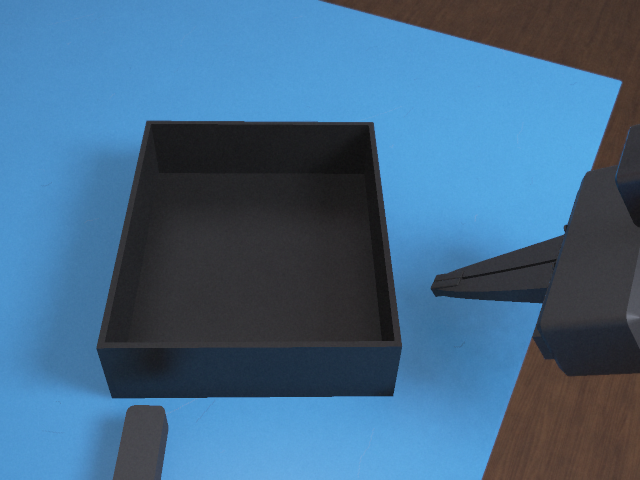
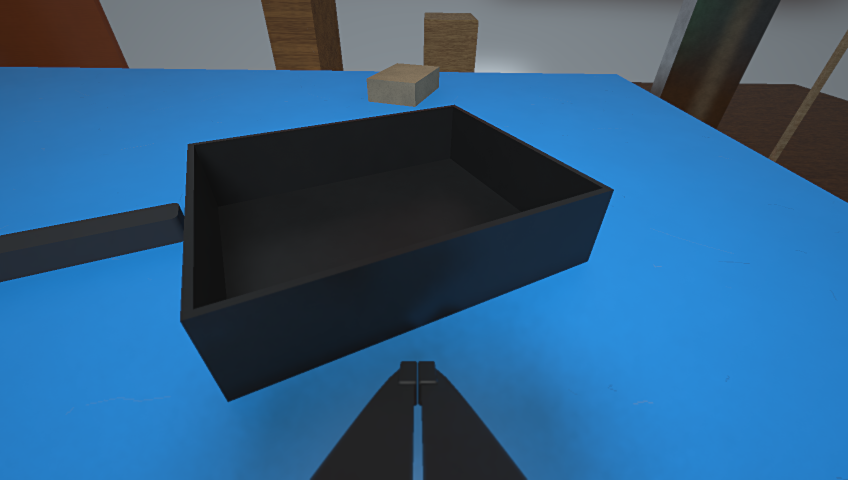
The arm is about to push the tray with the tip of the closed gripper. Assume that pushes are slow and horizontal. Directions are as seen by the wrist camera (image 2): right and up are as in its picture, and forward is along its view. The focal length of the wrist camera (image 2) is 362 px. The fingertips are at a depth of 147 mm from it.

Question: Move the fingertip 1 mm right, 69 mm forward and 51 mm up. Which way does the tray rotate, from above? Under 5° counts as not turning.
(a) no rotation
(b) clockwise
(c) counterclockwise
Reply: c

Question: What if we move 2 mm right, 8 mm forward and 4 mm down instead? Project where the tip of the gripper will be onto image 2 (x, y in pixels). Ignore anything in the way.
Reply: (422, 372)

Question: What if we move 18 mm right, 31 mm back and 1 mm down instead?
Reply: (473, 408)

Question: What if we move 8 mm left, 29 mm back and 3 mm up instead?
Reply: (391, 392)
